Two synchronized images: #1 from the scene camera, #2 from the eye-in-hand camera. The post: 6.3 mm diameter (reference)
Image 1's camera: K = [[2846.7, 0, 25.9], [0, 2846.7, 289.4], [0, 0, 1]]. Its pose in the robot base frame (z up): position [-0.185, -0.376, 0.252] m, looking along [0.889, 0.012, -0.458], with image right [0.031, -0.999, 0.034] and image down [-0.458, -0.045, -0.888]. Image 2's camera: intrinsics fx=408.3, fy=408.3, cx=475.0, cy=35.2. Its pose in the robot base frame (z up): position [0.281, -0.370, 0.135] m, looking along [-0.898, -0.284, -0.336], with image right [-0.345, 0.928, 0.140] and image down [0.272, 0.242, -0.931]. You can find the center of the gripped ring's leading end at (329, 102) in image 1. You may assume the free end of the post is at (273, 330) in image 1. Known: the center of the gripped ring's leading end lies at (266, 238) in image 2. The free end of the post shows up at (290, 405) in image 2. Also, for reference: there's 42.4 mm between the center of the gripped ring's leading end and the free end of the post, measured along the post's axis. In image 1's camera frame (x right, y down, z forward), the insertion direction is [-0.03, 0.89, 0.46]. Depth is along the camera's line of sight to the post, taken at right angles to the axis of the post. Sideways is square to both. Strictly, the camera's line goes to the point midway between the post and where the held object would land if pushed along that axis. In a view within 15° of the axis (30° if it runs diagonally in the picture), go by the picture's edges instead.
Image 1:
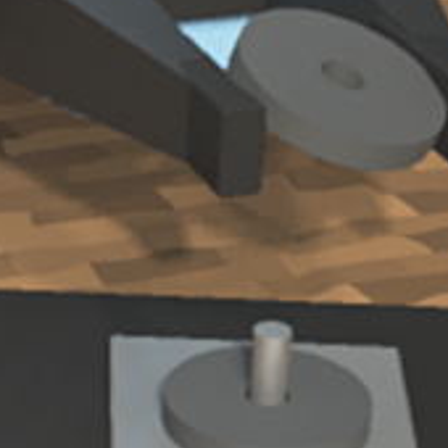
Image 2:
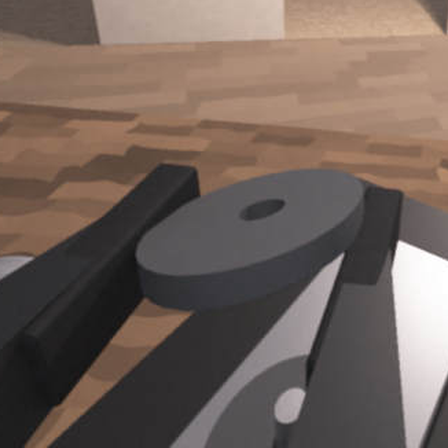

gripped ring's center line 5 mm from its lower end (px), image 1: (341, 78)
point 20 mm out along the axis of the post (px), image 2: (289, 340)
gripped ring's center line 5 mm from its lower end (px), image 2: (262, 212)
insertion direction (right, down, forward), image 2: [-0.14, 0.93, 0.34]
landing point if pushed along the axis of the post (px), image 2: (272, 386)
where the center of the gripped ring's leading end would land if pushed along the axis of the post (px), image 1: (308, 334)

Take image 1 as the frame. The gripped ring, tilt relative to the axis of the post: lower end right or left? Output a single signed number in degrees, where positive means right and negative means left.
-17.5

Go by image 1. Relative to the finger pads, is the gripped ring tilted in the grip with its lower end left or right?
left

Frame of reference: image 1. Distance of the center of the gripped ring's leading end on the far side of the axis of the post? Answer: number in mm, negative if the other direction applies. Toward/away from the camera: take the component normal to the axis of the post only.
0

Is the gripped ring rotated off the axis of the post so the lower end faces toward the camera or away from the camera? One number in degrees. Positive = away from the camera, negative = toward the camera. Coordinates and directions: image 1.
8.2

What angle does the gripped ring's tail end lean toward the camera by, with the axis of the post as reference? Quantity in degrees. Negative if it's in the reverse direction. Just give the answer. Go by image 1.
8.2

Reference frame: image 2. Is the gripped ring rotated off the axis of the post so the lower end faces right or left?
right

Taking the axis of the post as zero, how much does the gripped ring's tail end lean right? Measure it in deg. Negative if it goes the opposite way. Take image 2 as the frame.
-4.7
